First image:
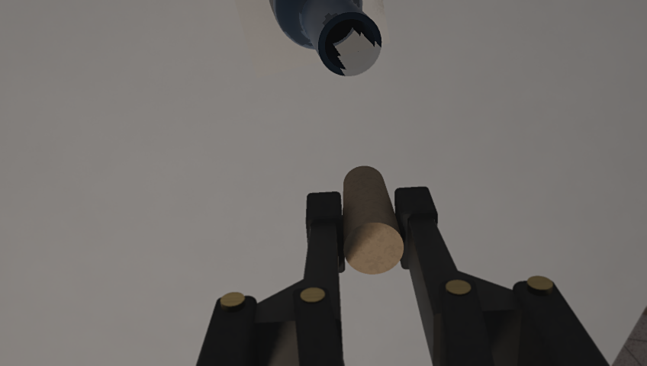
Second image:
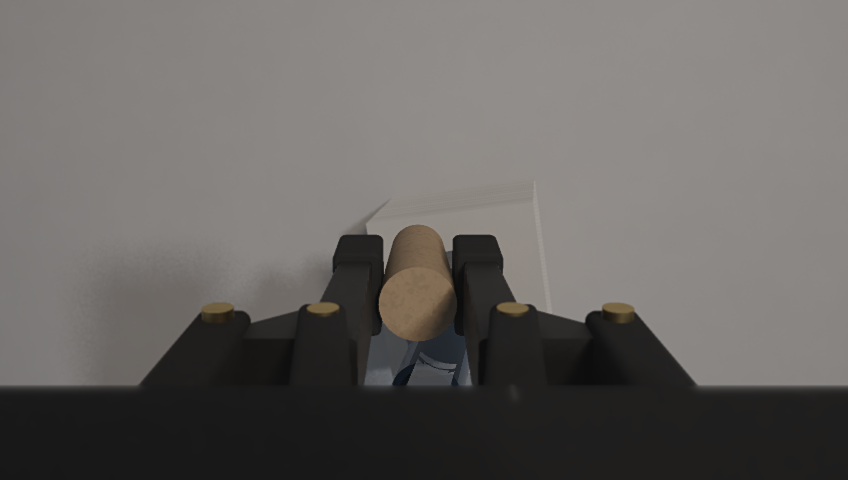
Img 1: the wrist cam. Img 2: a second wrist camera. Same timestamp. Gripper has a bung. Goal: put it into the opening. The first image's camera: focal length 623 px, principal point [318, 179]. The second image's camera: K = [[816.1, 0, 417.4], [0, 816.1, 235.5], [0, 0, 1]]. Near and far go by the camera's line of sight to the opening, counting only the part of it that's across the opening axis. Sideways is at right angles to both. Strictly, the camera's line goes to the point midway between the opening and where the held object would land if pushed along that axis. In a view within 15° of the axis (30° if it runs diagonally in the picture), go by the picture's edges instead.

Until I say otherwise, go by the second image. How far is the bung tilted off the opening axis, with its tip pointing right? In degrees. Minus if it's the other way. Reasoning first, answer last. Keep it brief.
Tip at [417, 250]
30 mm back along its center line: [417, 293]
If it were straight, that would be at [394, 286]
The difference has a component of 23.7 px right
At about 5.26 px/mm, that's 23.7 / 5.26 = 4.5 mm
Its rear end leans asin(4.5 / 30) = 9° that way, so its tip points left
Answer: -9
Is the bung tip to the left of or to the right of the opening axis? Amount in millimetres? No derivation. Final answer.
15.5 mm left
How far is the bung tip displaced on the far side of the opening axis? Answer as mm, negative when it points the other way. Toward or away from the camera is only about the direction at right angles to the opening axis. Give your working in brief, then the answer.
The second image: tip at [417, 250], opening at [425, 396]
The first image: tip at [363, 184], opening at [350, 44]
Let g be the gap along the axis, d the offset away from the second image's camera, and s the offset to the right in the second image
s ≈ -15.5 mm
In the second image it looks -30.1 mm out along the axis: 0.42 g + 0.9 d + 0.08 s = -30.1
In the first image it looks 33.5 mm out along the axis: 0.31 g - 0.52 d - 0.8 s = 33.5
Solving: g = 8.0 mm, d = -35.8 mm
Answer: -35.8
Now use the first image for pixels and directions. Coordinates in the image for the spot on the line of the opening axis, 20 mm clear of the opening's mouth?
[365, 64]
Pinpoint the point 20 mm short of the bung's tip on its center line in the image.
[368, 216]
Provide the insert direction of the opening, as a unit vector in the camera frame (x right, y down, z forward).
[-0.15, -0.44, 0.89]
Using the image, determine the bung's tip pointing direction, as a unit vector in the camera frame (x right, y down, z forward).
[0.00, -0.41, 0.91]
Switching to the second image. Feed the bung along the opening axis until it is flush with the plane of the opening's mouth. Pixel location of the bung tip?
[423, 241]
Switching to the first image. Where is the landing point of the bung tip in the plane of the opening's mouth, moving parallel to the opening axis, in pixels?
[357, 172]
